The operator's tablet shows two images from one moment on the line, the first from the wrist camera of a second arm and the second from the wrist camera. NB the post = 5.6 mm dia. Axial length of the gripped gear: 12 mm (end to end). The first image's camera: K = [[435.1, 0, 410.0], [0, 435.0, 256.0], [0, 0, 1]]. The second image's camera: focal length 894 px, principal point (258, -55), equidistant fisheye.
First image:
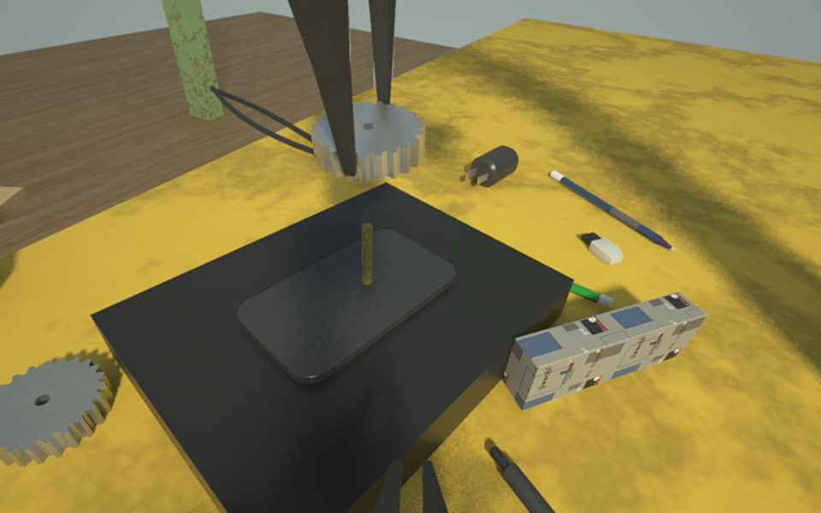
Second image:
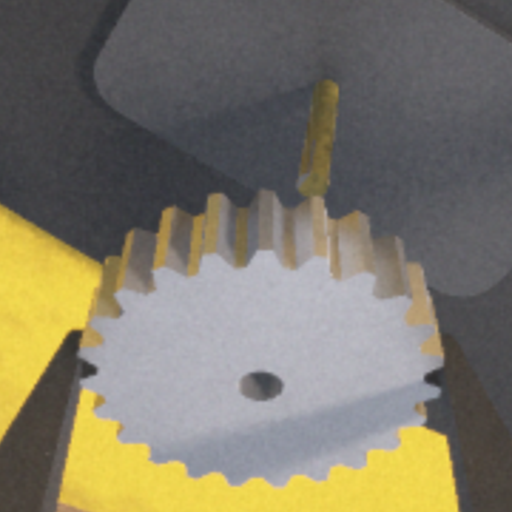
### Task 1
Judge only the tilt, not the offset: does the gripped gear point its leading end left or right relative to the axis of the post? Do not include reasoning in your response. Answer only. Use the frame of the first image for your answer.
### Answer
right
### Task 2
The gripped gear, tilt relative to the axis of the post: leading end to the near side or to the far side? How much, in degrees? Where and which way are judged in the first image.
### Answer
6 degrees to the far side
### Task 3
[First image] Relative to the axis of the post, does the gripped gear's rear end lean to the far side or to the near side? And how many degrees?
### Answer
6 degrees to the near side
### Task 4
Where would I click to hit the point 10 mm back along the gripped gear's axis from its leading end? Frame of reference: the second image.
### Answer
(260, 373)
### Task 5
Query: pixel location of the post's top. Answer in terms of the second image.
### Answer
(312, 185)
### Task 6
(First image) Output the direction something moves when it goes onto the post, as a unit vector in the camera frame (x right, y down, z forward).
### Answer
[-0.06, 0.79, 0.62]
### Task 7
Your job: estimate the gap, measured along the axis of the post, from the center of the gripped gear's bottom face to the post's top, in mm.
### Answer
38
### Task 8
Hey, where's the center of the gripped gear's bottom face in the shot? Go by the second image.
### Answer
(261, 324)
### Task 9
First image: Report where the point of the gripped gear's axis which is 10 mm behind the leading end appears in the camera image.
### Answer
(368, 131)
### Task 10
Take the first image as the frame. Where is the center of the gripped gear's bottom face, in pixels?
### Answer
(370, 151)
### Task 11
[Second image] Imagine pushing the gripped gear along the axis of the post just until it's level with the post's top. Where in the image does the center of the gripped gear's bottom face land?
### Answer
(289, 182)
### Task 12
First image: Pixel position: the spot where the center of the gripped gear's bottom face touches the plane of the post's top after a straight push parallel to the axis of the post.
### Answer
(369, 221)
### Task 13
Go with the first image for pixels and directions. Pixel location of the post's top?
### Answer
(367, 226)
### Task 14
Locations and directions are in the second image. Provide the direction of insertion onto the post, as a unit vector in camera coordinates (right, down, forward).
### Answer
[0.13, -0.31, 0.94]
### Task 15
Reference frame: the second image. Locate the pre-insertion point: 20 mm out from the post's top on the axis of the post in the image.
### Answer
(302, 252)
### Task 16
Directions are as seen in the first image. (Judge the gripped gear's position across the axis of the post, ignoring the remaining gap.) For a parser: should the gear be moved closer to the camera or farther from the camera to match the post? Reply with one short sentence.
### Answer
It should be moved closer to the camera.
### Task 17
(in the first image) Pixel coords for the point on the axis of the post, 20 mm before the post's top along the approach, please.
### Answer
(367, 191)
